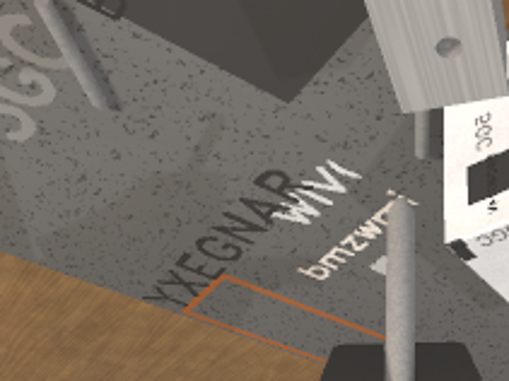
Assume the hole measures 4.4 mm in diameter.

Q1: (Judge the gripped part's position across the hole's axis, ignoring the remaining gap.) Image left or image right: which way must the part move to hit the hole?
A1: Image right
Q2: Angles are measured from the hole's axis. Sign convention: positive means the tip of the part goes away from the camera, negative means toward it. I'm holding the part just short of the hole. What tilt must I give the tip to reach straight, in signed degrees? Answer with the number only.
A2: 2
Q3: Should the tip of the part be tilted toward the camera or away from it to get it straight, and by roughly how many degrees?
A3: Away from the camera, 2°
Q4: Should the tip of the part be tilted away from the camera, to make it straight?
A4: Yes
